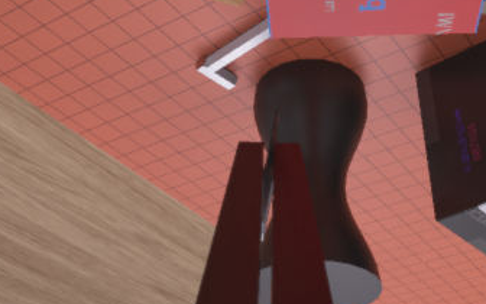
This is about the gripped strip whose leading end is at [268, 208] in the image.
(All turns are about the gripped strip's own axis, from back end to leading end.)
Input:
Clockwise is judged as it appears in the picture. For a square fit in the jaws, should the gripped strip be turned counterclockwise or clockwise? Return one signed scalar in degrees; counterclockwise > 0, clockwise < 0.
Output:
9
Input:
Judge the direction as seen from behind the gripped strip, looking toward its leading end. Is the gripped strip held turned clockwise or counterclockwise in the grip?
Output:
clockwise
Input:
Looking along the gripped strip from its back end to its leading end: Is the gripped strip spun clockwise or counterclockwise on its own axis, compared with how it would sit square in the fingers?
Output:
clockwise
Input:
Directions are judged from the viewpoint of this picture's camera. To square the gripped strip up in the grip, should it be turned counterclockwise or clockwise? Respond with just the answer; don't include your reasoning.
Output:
counterclockwise
